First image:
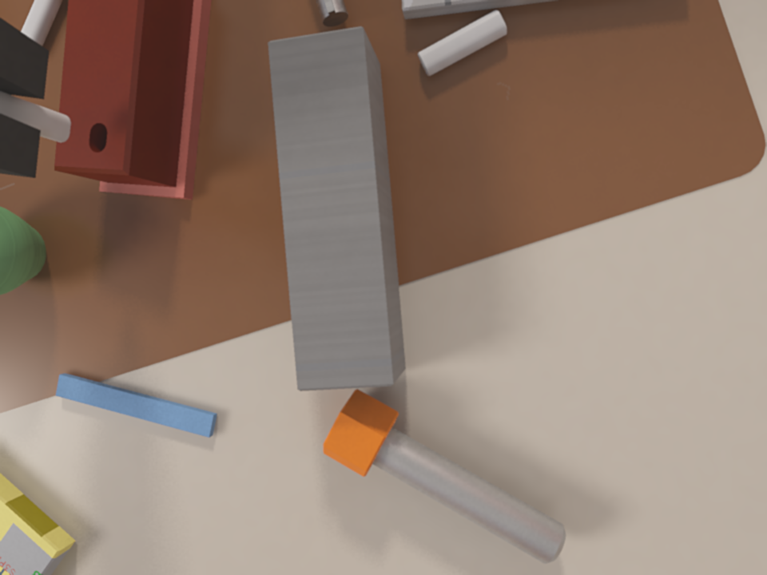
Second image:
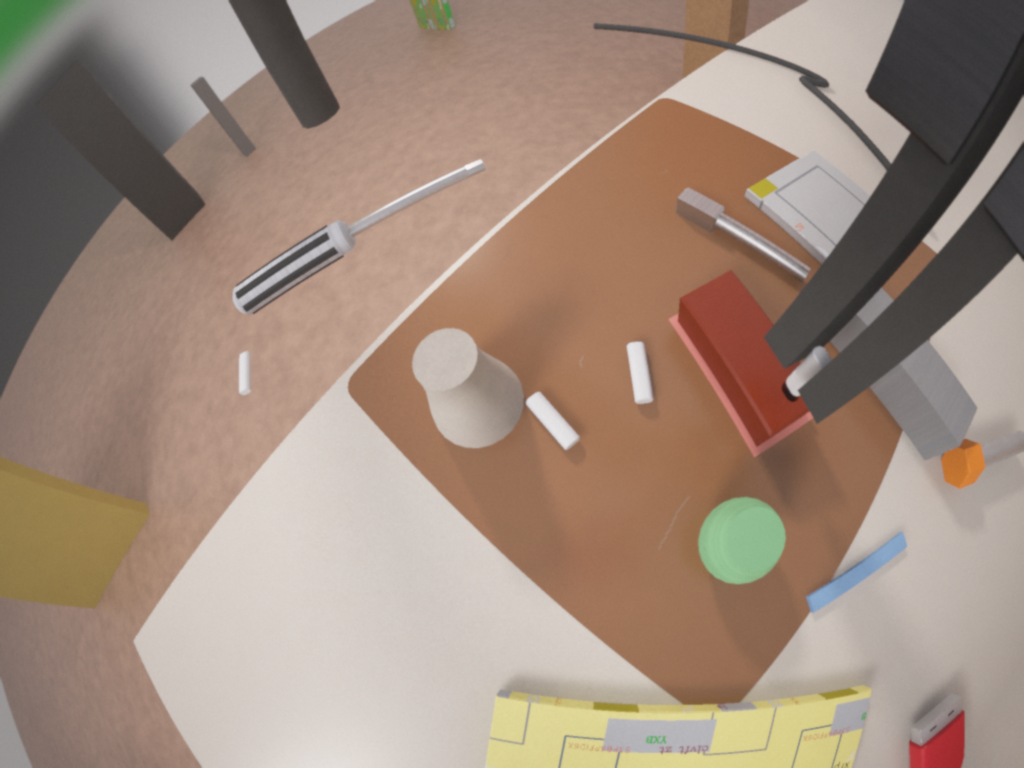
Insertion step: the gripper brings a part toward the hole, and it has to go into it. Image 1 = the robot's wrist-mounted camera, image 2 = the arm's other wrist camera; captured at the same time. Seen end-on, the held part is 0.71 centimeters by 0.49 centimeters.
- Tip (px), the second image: [794, 386]
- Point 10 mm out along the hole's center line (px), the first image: [68, 128]
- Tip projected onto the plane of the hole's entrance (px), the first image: [91, 137]
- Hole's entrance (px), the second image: [790, 391]
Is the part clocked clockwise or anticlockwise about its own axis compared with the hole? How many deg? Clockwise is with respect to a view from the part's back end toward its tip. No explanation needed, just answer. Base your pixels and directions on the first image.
1° clockwise
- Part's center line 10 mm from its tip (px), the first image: [31, 118]
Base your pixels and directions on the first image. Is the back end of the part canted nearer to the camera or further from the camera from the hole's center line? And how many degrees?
3° nearer
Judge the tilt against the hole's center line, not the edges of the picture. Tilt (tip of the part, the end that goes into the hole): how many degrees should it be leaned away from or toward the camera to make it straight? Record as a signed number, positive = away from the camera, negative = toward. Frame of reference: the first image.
-3°
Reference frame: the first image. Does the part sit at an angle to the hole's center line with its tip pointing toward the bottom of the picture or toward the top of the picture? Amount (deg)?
1° down
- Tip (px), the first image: [63, 128]
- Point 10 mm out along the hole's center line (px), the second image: [799, 382]
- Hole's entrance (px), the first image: [98, 137]
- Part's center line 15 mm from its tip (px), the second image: [811, 369]
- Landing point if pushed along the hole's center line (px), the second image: [786, 394]
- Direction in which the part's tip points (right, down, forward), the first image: [0.24, 0.00, 0.97]
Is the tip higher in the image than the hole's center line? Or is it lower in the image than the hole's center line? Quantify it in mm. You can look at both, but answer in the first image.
0.6 mm lower
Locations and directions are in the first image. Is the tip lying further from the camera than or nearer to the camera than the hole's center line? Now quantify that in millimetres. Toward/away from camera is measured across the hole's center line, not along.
2.1 mm further
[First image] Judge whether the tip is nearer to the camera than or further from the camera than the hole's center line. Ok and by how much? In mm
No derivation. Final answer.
2.1 mm further
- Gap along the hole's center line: 9.4 mm
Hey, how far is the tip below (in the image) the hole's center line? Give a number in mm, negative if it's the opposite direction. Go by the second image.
+1.0
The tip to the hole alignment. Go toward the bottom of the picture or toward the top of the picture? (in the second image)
Up
